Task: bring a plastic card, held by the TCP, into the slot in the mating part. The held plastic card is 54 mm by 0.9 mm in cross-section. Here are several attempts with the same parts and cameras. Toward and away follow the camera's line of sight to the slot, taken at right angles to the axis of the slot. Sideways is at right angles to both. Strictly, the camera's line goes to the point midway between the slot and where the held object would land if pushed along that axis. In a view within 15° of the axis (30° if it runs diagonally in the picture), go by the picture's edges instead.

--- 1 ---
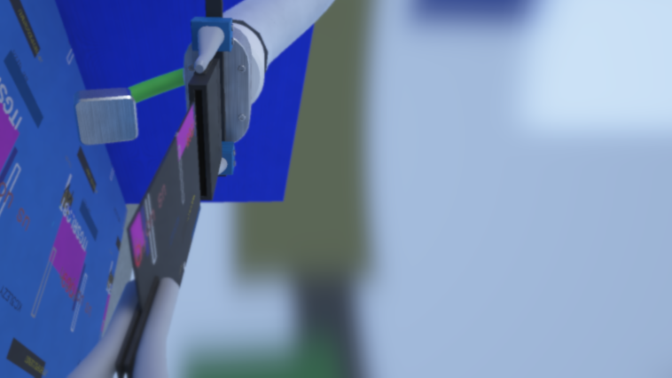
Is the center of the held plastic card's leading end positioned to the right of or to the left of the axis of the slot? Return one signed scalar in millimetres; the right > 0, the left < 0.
0
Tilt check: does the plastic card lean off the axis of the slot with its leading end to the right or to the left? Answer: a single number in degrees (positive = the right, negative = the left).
0
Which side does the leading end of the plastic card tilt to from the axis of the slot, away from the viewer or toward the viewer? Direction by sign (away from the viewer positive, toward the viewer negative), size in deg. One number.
0
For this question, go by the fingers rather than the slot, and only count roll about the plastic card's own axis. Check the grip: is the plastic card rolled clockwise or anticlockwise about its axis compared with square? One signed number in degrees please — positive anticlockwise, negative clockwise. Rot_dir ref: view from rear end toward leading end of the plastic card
0

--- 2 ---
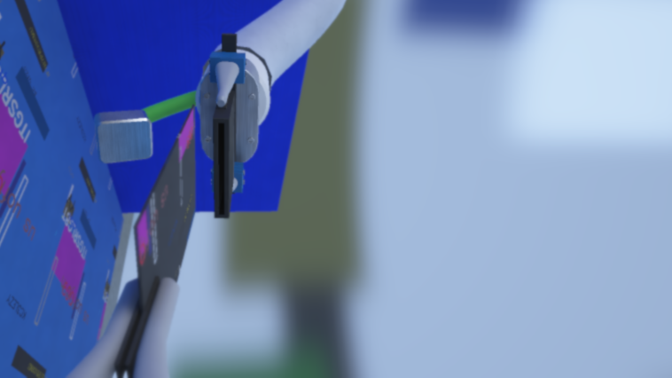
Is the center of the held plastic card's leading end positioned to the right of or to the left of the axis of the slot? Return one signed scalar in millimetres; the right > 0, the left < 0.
-14
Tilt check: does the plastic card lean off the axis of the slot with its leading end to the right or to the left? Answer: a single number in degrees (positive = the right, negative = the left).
0
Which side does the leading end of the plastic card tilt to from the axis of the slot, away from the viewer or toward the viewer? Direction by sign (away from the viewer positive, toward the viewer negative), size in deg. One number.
0
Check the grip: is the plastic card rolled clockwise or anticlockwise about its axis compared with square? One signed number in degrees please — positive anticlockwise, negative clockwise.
-3

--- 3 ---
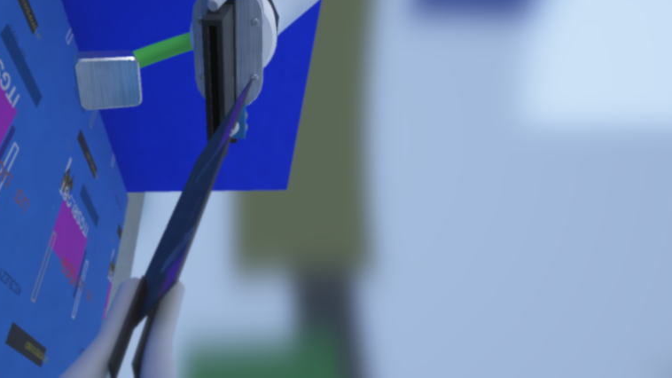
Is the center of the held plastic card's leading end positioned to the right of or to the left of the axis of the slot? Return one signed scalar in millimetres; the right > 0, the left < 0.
+7
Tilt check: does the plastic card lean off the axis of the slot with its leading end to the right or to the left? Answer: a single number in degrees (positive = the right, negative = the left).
+5
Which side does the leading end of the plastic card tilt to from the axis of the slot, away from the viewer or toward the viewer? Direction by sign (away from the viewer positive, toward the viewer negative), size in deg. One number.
-16
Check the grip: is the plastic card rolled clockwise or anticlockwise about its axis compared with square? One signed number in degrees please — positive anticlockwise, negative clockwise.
-29

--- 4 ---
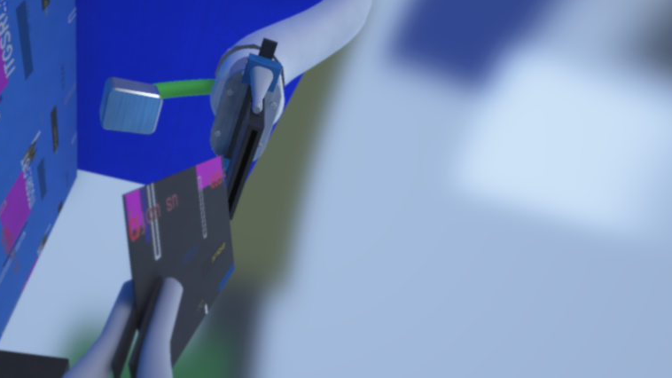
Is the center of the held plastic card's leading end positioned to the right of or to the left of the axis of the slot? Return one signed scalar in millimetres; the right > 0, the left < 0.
-3
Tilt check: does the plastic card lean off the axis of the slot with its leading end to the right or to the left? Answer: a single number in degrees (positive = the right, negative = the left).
+13
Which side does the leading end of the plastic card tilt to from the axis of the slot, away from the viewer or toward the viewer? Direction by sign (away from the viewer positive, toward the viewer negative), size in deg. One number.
+19
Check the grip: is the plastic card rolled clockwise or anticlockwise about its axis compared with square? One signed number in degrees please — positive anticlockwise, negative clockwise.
+6

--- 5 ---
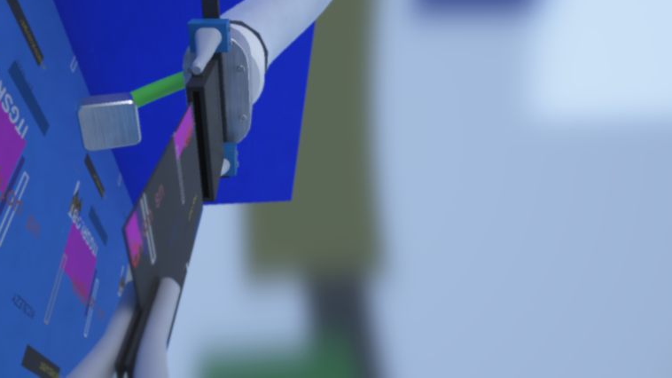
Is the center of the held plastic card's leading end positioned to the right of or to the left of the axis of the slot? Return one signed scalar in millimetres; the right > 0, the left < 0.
0
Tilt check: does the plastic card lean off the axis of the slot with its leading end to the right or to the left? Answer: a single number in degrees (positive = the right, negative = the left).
0
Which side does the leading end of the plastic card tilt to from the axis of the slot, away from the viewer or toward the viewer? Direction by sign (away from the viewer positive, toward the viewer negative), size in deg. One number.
0
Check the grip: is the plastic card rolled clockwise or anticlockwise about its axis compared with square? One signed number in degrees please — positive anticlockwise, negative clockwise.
+2

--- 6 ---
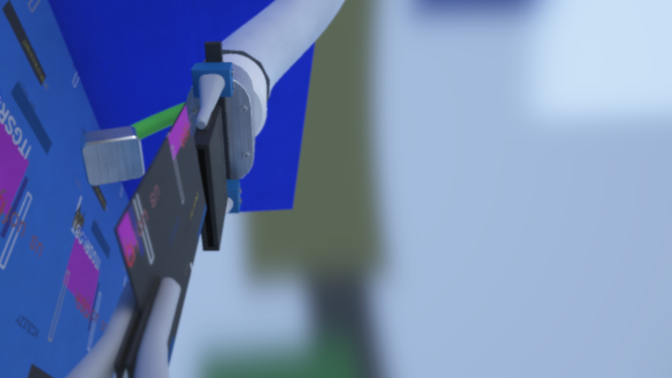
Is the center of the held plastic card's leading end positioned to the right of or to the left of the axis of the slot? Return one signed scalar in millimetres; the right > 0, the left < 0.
-10
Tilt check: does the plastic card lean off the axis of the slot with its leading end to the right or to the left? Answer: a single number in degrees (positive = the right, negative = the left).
0
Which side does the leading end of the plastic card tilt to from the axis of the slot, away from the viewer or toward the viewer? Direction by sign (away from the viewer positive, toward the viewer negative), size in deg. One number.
0
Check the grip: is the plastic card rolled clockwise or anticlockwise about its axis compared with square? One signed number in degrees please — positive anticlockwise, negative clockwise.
+6

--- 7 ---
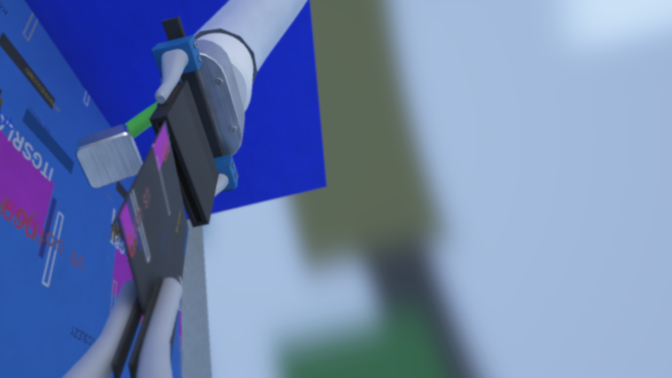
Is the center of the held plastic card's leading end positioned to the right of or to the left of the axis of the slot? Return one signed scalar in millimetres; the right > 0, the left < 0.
-1
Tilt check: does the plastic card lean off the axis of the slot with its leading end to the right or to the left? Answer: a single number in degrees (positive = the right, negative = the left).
-3
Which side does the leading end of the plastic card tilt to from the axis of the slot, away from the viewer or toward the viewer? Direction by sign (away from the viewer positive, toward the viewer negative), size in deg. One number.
+10
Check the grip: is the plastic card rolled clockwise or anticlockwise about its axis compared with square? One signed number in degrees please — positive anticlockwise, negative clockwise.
+8

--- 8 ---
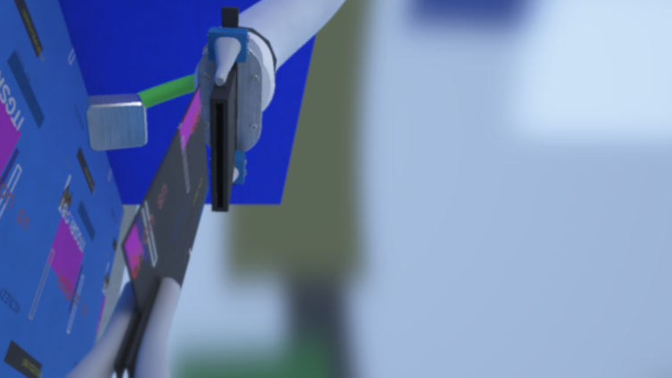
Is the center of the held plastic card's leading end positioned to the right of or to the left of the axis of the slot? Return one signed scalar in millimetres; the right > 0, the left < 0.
-9
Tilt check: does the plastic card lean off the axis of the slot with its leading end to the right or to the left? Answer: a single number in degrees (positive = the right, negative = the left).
+1
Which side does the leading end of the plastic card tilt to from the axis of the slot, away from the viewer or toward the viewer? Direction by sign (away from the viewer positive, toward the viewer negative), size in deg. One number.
-8
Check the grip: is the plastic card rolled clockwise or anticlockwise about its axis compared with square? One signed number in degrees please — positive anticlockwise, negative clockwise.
0
